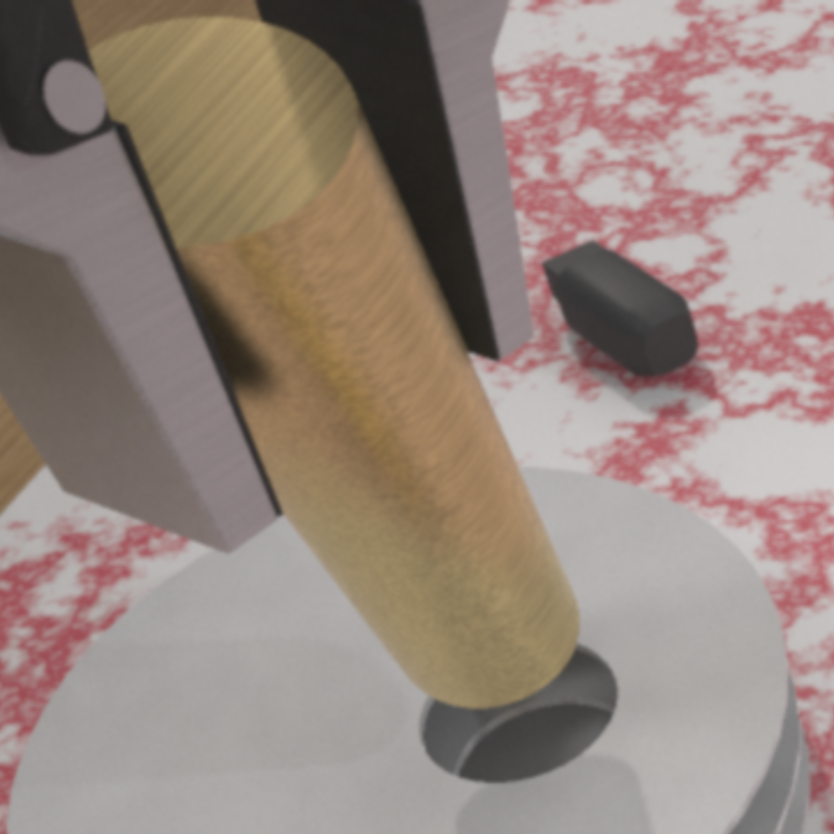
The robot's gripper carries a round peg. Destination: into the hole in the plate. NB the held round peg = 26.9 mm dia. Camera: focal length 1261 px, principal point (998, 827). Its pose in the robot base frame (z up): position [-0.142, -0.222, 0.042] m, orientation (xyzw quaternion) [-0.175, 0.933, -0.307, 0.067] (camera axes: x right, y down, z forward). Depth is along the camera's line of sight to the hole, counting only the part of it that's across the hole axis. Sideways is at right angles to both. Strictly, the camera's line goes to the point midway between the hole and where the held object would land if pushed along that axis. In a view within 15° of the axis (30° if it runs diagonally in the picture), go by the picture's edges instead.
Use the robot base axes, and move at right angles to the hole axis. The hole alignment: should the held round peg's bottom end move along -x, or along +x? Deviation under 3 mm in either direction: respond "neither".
neither
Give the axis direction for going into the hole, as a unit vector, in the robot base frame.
[0.00, 0.00, -1.00]
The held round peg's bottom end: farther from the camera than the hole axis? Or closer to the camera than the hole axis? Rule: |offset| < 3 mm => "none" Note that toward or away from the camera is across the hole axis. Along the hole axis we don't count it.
none
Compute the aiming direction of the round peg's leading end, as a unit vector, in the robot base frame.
[0.19, -0.21, -0.96]
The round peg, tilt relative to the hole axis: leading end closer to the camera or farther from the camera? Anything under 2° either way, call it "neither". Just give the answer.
farther
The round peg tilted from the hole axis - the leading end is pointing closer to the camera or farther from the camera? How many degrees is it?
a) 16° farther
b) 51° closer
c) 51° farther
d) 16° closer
a
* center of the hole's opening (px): (519, 706)
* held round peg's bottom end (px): (487, 626)
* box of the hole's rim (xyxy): [418, 637, 617, 783]
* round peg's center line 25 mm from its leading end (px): (430, 529)
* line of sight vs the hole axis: 47°
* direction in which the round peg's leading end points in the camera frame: [-0.08, 0.36, 0.93]
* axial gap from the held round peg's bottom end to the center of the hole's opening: 18 mm
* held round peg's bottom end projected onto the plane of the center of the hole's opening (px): (526, 709)
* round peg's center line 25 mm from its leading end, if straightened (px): (422, 489)
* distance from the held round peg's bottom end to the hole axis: 1 mm
